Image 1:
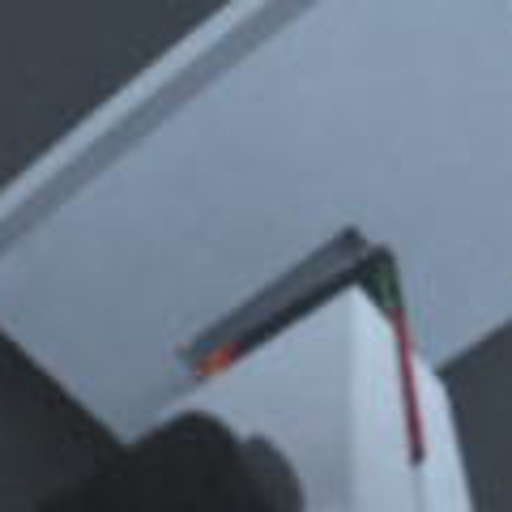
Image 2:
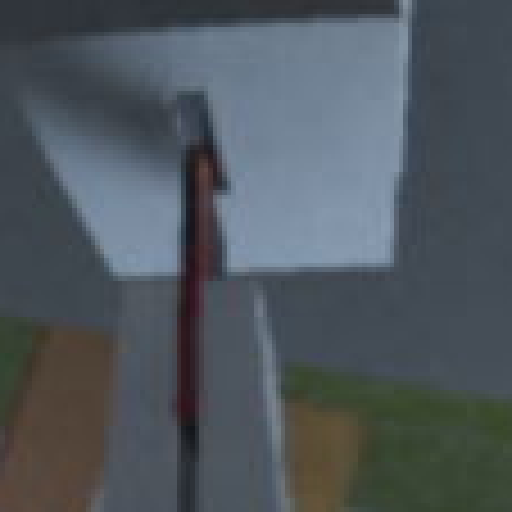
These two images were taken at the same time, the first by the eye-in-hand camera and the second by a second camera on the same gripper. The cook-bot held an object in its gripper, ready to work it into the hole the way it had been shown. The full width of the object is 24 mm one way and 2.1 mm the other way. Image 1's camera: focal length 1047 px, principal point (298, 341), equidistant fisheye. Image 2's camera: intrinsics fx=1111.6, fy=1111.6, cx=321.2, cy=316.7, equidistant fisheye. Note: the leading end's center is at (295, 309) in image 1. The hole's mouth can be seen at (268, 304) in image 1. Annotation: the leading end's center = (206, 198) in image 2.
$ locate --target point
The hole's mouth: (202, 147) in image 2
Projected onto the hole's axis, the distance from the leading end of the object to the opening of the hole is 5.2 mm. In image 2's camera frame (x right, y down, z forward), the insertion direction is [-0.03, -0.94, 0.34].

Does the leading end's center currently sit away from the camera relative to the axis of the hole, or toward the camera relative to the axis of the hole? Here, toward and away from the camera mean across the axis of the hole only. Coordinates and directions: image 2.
away
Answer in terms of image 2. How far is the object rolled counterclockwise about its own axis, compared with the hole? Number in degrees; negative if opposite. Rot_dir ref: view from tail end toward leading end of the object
0.0
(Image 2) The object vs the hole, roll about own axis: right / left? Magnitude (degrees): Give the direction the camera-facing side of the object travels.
0.0°
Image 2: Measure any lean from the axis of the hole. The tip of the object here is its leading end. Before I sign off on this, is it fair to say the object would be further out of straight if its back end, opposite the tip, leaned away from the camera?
No
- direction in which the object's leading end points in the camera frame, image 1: [0.00, -0.56, 0.83]
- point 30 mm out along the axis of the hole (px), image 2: (200, 391)
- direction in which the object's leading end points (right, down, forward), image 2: [-0.03, -0.91, 0.41]
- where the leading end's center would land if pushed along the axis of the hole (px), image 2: (207, 160)
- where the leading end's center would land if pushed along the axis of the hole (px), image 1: (292, 286)
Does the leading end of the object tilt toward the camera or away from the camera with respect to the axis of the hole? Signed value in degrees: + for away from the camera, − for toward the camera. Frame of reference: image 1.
-2.6
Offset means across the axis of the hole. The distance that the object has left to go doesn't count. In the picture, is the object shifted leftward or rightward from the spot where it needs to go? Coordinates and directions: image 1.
It's shifted rightward.
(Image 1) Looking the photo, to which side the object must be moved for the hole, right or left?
Left
